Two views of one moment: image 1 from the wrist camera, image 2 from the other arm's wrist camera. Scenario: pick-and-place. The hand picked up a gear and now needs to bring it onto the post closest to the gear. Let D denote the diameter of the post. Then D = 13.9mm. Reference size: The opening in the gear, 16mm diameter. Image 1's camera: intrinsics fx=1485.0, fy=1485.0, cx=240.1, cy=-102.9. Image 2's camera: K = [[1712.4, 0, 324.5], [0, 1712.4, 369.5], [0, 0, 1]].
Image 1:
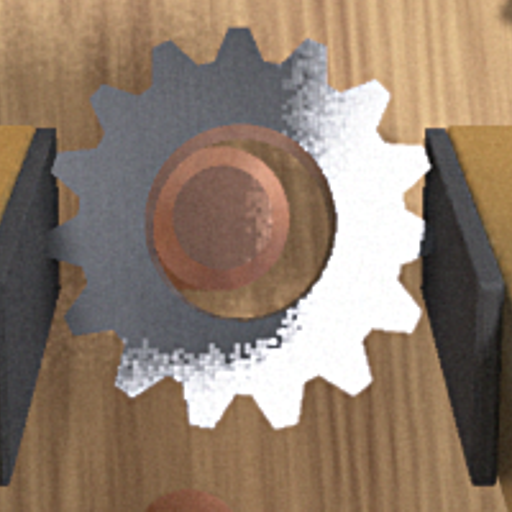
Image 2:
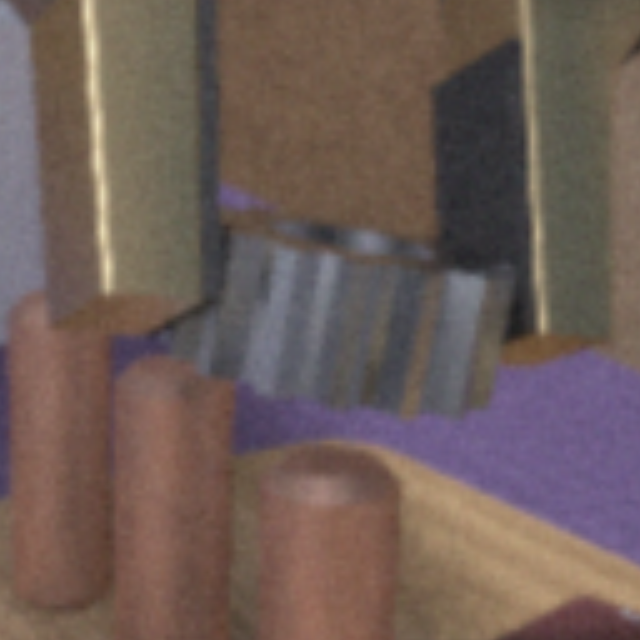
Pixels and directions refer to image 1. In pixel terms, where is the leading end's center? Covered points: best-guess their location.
(240, 227)
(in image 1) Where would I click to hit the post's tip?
(222, 217)
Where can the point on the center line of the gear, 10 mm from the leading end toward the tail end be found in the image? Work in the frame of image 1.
(241, 223)
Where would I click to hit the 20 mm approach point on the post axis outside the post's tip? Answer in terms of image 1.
(259, 207)
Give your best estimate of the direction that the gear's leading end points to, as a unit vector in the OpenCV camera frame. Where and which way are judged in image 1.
[0.00, 0.25, 0.97]
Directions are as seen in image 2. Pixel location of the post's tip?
(332, 461)
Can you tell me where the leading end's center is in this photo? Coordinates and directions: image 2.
(327, 371)
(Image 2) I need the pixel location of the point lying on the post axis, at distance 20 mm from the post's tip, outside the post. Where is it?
(338, 263)
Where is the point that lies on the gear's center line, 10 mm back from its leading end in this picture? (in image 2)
(345, 272)
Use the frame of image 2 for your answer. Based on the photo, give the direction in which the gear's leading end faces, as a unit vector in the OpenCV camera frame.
[-0.18, 0.96, 0.20]
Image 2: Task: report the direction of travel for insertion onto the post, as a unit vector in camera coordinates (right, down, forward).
[-0.03, 0.96, 0.28]
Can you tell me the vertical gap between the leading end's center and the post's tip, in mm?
9 mm
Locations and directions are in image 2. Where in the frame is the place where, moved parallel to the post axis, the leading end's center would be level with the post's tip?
(324, 458)
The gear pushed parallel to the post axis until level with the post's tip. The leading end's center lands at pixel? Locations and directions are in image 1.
(225, 230)
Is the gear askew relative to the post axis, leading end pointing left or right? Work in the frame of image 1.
right
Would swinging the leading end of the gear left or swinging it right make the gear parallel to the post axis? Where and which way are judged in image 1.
left
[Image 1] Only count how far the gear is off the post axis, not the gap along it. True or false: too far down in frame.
True
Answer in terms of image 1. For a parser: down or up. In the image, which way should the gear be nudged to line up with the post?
up
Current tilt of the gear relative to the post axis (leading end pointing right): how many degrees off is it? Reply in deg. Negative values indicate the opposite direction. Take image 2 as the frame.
-9
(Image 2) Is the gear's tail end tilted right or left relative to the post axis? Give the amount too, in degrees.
right, 9°
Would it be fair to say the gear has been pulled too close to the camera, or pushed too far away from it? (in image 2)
pushed
